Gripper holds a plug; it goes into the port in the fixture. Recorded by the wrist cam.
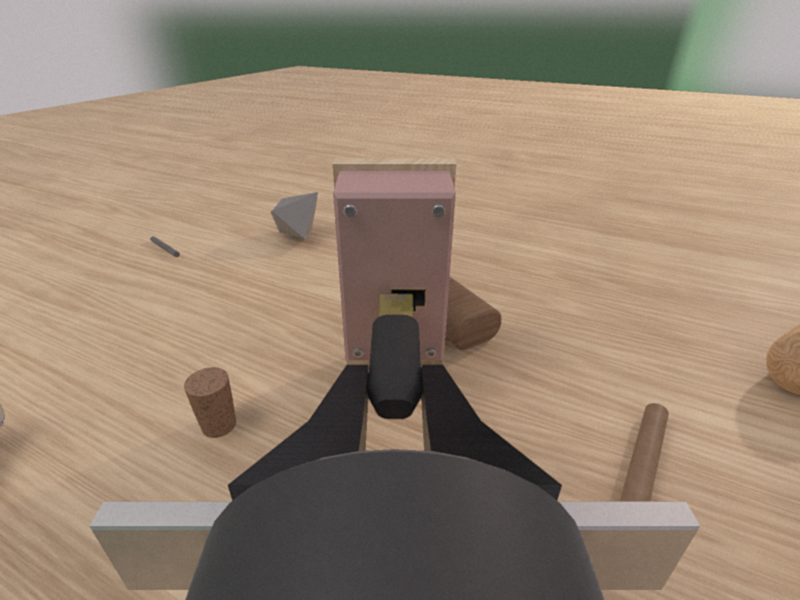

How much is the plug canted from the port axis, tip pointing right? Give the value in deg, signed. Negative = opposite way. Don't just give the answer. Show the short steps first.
Tip at (396, 301)
30 mm back along its center line: (395, 359)
If it were straight, that would be at (396, 353)
The difference has a component of 1.4 px left
At about 3.22 px/mm, that's 1.4 / 3.22 = 0.4 mm
Its tail end leans asin(0.4 / 30) = 1° that way, so its tip points right
So: 1
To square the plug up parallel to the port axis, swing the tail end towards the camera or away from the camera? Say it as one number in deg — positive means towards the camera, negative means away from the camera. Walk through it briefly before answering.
Tip at (396, 301)
30 mm back along its center line: (395, 359)
If it were straight, that would be at (396, 353)
The difference has a component of 6.8 px away from the camera
At about 2.51 px/mm, that's 6.8 / 2.51 = 2.7 mm
Its tail end leans asin(2.7 / 30) = 5° that way, so its tip points towards the camera
So: 5
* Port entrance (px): (408, 298)
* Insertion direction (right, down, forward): [0.00, -0.54, 0.84]
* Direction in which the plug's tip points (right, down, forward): [0.01, -0.62, 0.79]
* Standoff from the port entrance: 2.0 mm
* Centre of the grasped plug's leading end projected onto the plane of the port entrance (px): (396, 298)
